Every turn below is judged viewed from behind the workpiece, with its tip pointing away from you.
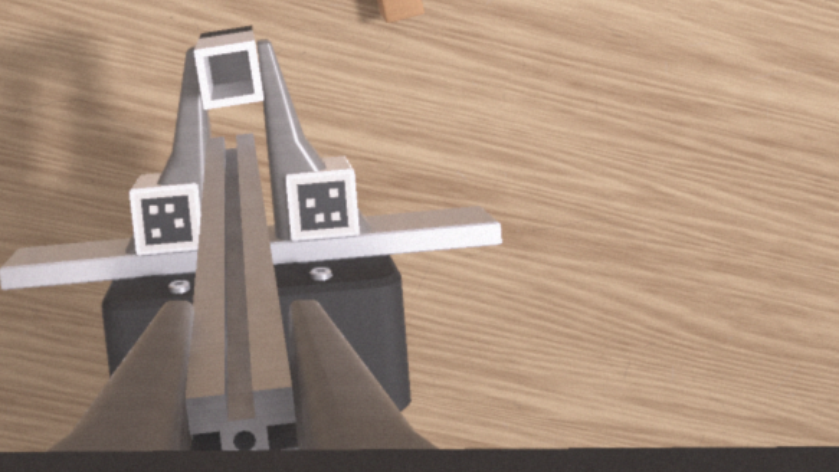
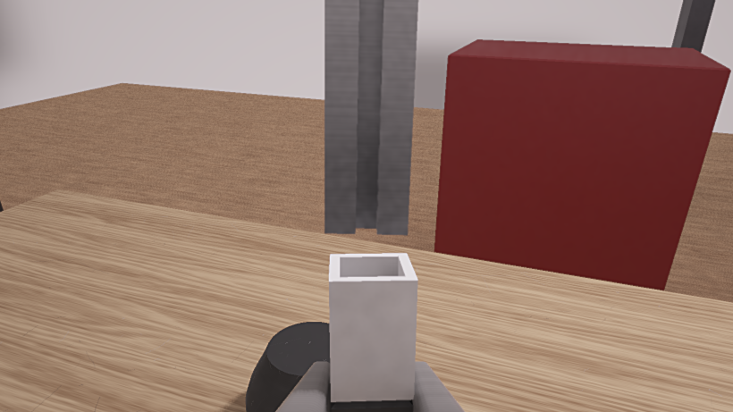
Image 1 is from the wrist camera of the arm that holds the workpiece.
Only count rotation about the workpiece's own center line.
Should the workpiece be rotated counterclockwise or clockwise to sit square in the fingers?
Clockwise

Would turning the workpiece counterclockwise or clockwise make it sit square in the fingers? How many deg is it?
6° clockwise
